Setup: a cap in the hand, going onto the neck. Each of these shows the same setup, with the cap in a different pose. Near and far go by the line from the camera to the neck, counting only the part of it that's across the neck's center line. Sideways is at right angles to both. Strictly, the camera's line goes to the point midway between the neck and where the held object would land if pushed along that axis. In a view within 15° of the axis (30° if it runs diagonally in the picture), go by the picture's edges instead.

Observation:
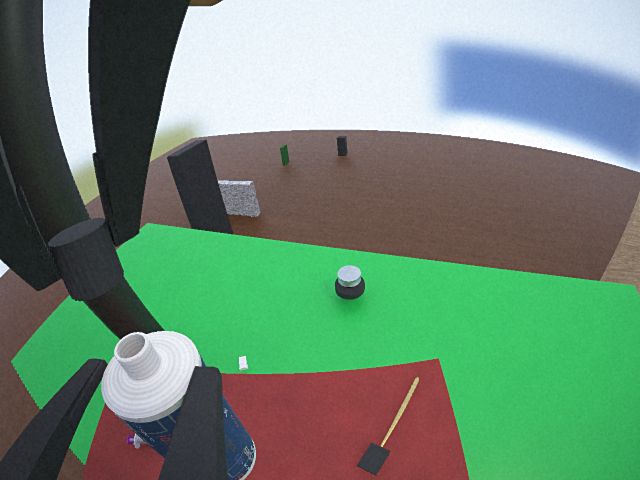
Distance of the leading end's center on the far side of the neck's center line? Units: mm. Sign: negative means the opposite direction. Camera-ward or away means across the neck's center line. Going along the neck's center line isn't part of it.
4.1
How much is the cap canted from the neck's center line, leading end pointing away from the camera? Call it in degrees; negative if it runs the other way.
0.0
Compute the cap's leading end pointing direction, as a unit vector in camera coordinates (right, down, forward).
[0.08, 0.90, 0.44]
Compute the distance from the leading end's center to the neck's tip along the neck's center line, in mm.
26.4 mm

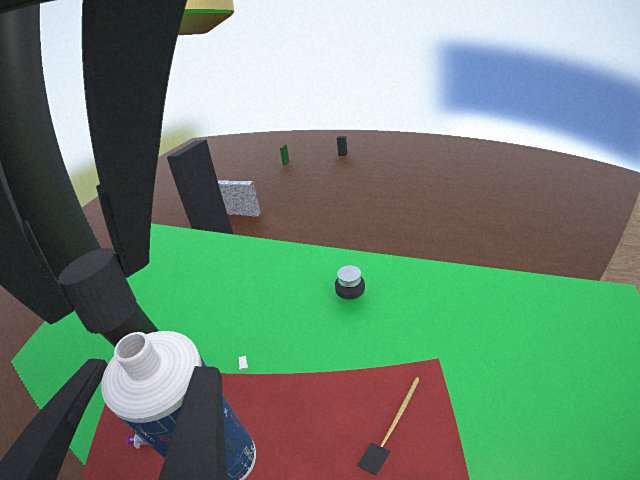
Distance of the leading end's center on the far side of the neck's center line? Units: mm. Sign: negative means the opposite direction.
0.0
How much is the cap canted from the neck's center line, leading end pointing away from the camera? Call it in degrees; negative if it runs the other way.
0.0
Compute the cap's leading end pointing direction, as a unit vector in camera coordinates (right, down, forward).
[0.11, 0.88, 0.47]
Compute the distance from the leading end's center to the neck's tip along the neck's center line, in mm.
16.2 mm

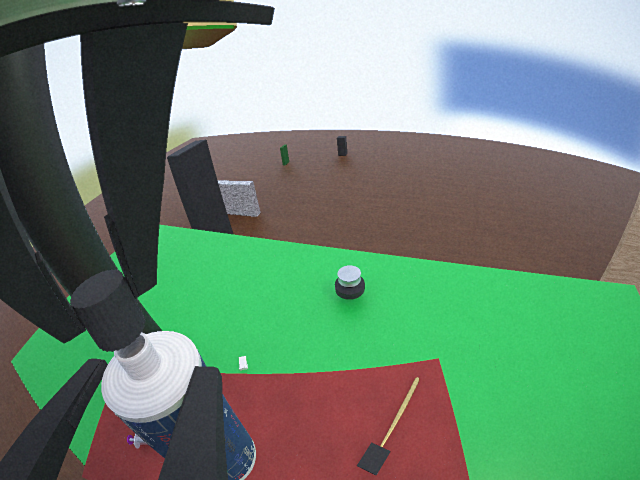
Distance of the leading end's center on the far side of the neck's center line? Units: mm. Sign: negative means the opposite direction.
1.6
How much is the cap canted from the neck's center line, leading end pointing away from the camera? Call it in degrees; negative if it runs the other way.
0.3
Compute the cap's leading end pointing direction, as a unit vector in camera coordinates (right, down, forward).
[0.11, 0.87, 0.48]
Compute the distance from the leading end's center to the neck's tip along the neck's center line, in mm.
7.1 mm

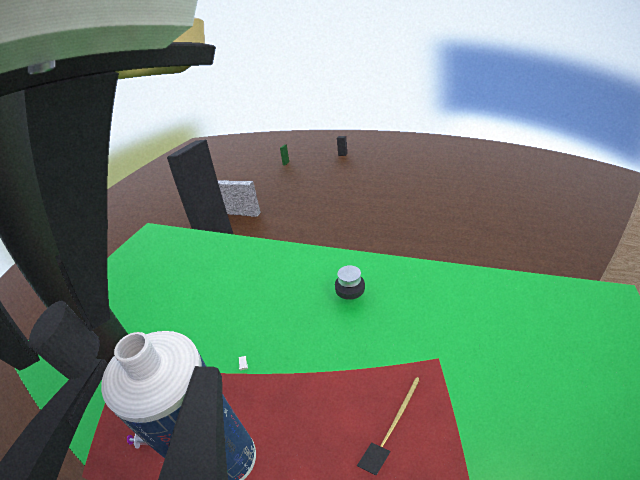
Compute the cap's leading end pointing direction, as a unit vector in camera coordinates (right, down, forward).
[0.23, 0.76, 0.60]
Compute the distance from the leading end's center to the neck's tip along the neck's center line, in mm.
2.7 mm

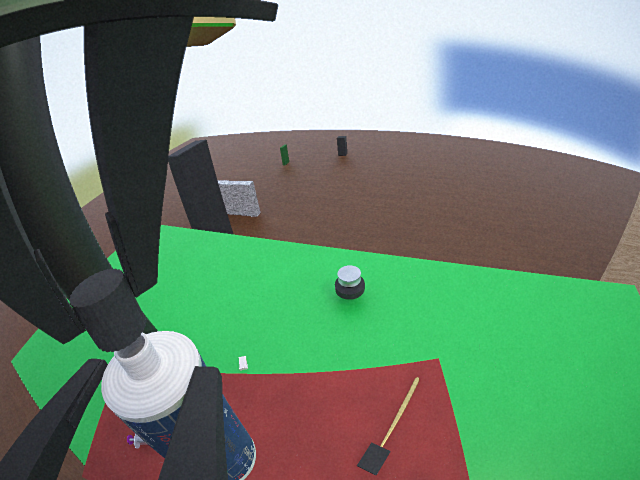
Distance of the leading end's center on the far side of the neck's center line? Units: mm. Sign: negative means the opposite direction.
-0.3
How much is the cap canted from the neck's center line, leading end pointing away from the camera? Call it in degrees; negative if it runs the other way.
0.0
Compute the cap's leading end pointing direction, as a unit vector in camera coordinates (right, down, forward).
[0.11, 0.88, 0.47]
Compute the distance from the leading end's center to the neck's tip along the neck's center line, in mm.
8.2 mm

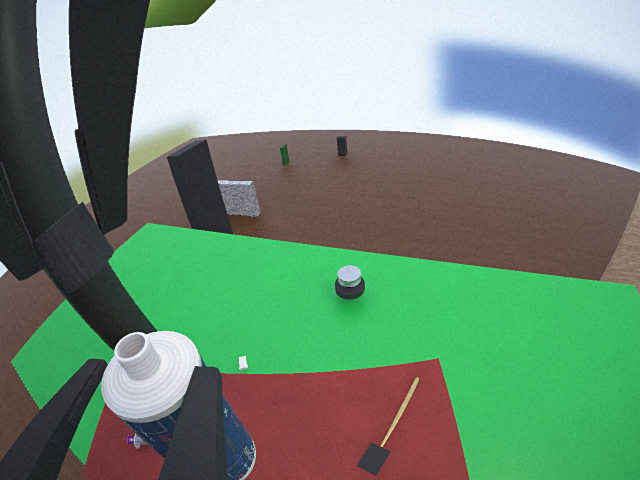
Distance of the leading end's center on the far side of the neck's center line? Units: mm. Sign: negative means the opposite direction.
1.5
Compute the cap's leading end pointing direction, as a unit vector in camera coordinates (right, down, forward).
[0.34, 0.79, 0.50]
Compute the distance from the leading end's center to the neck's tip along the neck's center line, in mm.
32.5 mm

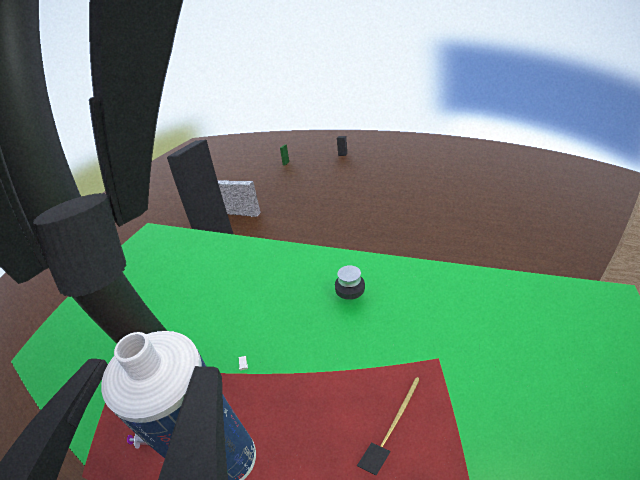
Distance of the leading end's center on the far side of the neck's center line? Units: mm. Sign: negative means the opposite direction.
-14.8
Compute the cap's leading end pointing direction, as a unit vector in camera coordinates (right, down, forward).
[0.02, 0.90, 0.44]
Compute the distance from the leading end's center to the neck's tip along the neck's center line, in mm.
37.1 mm

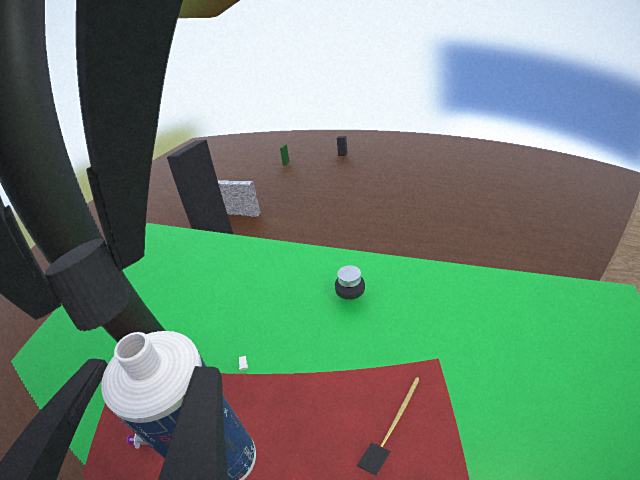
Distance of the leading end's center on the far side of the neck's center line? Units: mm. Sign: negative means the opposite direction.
-7.0
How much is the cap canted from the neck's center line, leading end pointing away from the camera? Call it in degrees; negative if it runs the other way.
-5.4
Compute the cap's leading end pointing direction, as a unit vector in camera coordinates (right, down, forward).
[0.19, 0.88, 0.43]
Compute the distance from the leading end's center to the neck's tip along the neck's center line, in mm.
22.4 mm
